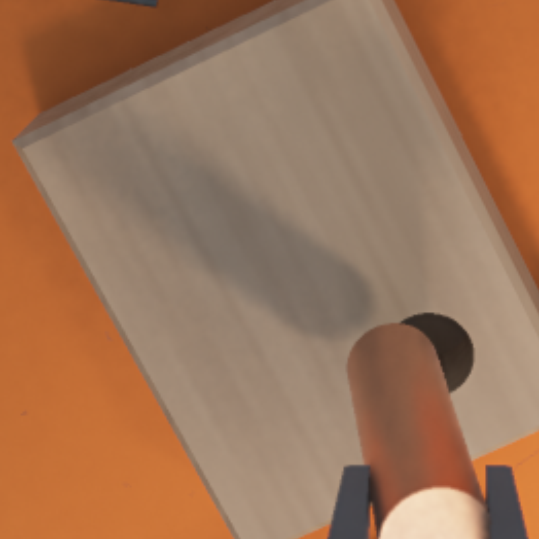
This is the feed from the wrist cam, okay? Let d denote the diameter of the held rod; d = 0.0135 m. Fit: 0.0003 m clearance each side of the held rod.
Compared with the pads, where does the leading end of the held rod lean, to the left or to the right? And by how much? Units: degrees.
left, 7 degrees
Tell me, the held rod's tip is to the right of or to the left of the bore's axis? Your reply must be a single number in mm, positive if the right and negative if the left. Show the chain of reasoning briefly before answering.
Leading end at [392, 366], bore at [428, 355]
Gap along the axis ≈ 8.3 mm
Pushed straight in, it lands at [393, 343]
Its miss has a component of 35.5 px to the left
Scale that way ≈ 6.56 px/mm
Offset = 35.5 / 6.56 = 5.4 mm
Answer: -5.4
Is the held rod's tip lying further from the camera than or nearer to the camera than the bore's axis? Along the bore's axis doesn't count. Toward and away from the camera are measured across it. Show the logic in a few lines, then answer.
Leading end at [392, 366], bore at [428, 355]
Gap along the axis ≈ 8.3 mm
Pushed straight in, it lands at [393, 343]
Its miss has a component of 11.8 px nearer to the camera
Scale that way ≈ 6.15 px/mm
Offset = 11.8 / 6.15 = 1.9 mm
Answer: nearer
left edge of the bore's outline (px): [383, 354]
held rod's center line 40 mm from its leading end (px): [427, 505]
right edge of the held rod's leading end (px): [437, 364]
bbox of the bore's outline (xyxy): [383, 312, 474, 398]
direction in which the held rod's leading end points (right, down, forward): [-0.13, -0.20, 0.97]
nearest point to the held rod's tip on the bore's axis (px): [428, 379]
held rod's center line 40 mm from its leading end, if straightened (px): [384, 505]
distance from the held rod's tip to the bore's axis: 5.7 mm
